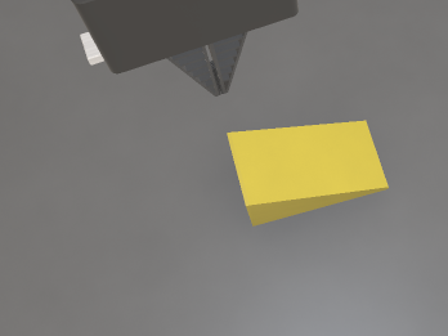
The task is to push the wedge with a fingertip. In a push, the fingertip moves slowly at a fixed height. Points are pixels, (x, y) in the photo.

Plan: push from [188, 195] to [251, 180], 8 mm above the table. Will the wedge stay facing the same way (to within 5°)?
Yes
